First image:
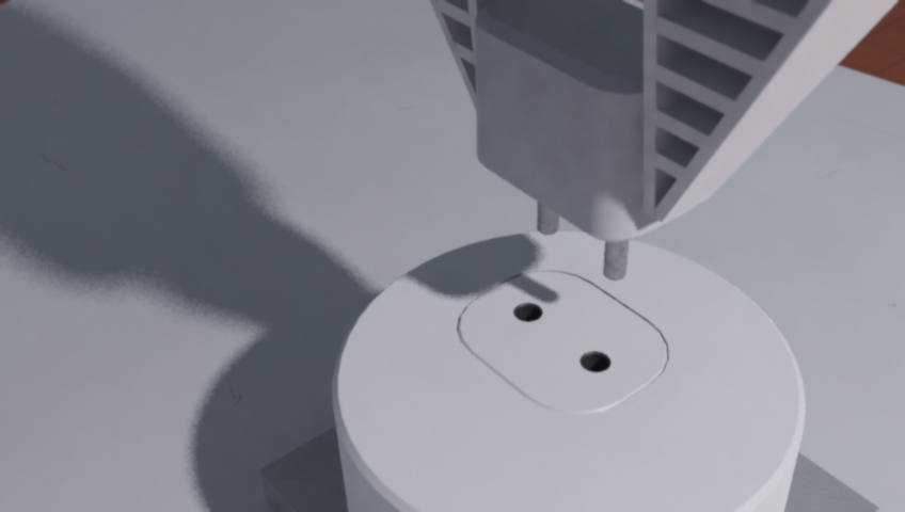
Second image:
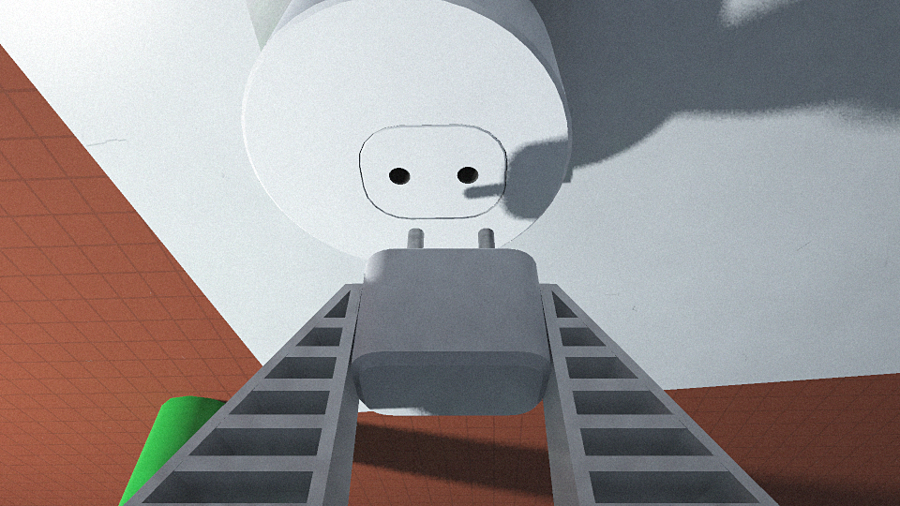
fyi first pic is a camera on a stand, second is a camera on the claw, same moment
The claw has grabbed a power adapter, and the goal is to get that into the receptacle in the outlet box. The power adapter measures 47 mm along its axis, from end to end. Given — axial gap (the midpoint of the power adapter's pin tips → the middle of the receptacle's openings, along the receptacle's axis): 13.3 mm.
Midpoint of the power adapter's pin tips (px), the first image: [580, 252]
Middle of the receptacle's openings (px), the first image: [560, 336]
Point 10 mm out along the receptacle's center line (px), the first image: [562, 297]
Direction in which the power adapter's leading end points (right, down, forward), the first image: [0.03, 0.80, 0.59]
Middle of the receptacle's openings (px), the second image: [433, 175]
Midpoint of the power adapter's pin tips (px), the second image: [451, 232]
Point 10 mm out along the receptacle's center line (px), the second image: [432, 199]
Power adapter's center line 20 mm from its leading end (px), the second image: [451, 289]
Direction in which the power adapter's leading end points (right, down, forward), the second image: [0.00, -0.74, 0.68]
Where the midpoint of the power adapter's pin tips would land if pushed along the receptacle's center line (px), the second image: [451, 200]
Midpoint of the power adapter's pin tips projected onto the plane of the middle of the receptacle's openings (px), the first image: [577, 304]
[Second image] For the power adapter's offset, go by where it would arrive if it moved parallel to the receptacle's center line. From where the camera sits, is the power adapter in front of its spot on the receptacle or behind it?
behind
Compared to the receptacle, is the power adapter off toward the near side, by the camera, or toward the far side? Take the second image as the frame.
Toward the far side, 8.8 mm.
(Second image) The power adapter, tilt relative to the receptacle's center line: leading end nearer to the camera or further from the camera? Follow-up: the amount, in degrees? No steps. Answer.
1.3° nearer
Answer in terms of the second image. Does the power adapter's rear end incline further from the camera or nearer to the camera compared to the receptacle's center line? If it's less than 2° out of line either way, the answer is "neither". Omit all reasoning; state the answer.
neither
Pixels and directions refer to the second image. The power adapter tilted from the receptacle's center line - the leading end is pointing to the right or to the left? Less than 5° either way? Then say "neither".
neither
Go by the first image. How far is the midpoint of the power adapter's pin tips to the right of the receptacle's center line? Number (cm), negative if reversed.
0.31
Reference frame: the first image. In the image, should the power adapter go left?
Yes
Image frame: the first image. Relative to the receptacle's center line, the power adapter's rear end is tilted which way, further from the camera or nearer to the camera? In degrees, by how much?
1.4° further
